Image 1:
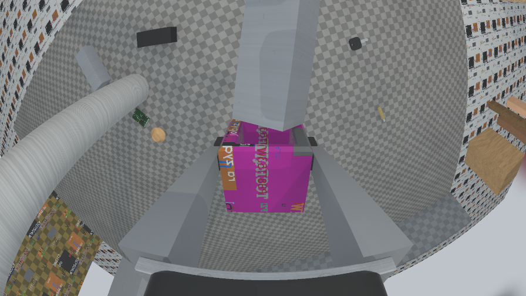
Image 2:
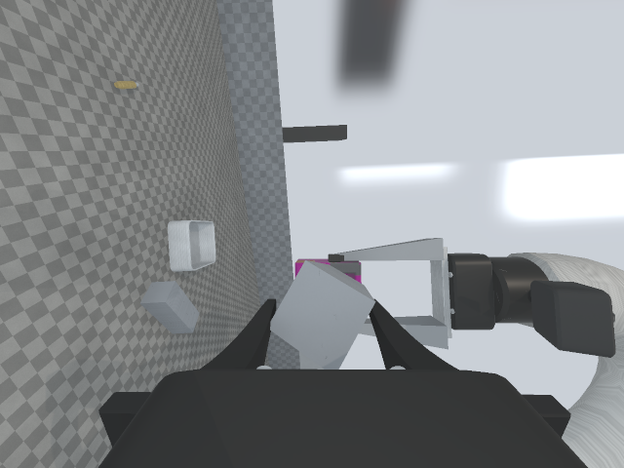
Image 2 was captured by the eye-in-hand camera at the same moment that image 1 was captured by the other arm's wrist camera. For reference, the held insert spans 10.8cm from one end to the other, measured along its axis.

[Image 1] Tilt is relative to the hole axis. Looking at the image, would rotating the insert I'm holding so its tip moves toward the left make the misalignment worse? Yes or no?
Yes
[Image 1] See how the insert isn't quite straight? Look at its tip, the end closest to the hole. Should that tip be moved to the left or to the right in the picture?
Right
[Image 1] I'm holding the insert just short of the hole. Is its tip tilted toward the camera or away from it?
Toward the camera.
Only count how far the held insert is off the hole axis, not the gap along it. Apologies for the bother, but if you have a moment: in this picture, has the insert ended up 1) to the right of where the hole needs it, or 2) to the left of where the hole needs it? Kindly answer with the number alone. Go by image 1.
1
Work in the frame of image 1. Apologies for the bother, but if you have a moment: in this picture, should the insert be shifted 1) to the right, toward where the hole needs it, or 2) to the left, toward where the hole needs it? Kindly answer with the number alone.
2
